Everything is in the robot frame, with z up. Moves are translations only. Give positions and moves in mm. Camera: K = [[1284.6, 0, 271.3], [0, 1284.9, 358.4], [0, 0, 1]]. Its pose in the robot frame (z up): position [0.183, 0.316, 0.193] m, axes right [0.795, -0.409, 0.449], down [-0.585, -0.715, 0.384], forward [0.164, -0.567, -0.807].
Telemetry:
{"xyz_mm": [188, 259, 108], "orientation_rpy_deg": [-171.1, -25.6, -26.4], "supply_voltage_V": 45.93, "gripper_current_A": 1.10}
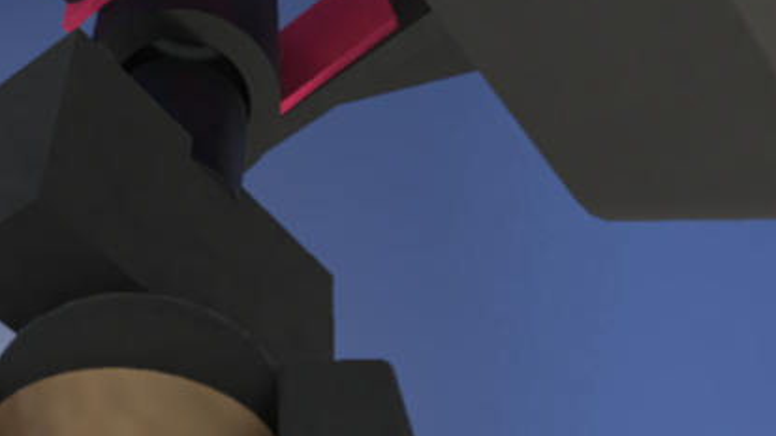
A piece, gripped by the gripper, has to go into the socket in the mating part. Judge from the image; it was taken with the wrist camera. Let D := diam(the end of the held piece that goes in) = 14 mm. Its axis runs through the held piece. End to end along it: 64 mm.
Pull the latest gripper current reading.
1.10 A
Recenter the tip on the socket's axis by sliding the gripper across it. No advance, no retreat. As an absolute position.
[188, 259, 108]
